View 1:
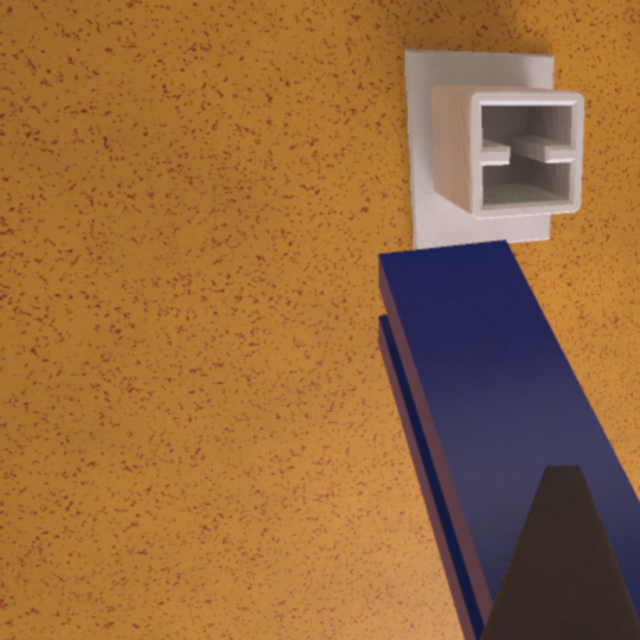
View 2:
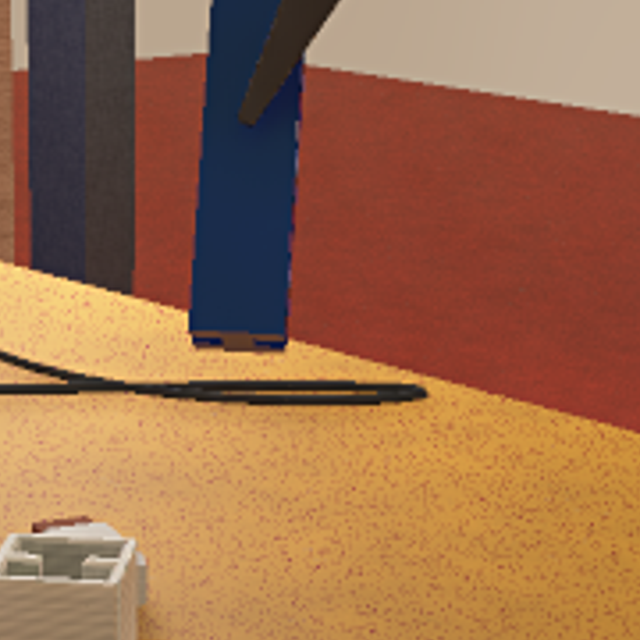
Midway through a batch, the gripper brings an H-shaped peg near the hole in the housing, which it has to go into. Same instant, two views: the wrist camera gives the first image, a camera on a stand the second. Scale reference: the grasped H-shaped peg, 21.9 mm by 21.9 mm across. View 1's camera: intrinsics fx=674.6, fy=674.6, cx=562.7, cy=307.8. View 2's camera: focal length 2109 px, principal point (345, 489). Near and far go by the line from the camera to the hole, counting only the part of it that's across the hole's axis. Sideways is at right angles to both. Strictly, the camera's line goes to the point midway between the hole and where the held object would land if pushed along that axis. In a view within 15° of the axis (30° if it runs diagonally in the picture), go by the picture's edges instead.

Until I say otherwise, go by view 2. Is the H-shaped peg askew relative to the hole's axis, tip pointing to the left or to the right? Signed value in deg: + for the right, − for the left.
-3.7
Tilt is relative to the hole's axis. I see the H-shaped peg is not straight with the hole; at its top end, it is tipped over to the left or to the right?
It is tipped to the right.
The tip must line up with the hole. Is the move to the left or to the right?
left
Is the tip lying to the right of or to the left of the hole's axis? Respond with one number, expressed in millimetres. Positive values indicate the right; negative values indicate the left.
40
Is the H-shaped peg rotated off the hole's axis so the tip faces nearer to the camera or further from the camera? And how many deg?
nearer, 26.2 degrees
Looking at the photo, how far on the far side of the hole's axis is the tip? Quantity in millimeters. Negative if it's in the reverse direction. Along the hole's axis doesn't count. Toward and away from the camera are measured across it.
12
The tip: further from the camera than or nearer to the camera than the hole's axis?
further
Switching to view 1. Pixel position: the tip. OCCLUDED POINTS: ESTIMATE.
(440, 292)
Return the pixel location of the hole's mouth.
(529, 155)
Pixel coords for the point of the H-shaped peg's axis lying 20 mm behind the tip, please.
(473, 378)
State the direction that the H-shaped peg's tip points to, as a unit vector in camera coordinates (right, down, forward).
[-0.38, -0.70, 0.60]
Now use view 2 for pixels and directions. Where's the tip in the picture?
(238, 342)
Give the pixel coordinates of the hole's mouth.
(62, 557)
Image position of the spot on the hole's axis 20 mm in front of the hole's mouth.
(61, 475)
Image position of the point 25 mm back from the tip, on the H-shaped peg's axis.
(245, 238)
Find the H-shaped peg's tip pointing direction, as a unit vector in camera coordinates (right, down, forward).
[-0.06, 0.99, -0.14]
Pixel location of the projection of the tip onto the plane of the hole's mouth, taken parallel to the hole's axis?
(234, 541)
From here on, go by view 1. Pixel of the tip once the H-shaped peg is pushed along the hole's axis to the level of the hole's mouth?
(381, 232)
